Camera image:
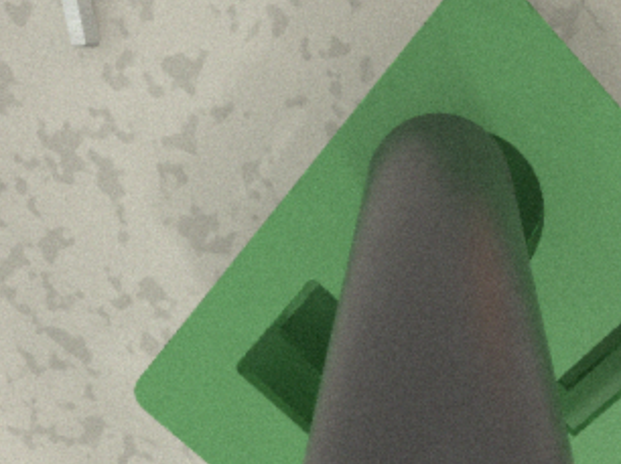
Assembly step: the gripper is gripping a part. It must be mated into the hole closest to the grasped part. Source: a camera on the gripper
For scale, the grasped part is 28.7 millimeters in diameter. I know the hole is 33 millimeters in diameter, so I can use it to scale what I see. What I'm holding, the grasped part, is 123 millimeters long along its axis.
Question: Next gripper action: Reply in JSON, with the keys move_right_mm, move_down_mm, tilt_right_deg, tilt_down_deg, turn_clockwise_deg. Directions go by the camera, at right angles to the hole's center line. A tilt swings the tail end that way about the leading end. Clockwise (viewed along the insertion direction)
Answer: {"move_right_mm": 4.7, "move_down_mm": 5.3, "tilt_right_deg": -6, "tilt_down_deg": -14, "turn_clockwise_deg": 0}
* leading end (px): (438, 190)
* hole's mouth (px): (463, 216)
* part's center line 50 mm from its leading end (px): (438, 308)
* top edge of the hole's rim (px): (464, 128)
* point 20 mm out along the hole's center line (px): (454, 229)
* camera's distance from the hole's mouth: 16.4 cm
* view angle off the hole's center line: 8°
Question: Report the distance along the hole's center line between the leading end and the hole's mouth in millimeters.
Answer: Can't tell exactly from nearly end-on: roughly 0 to 17 mm. A look from the side would settle it.
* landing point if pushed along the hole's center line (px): (440, 188)
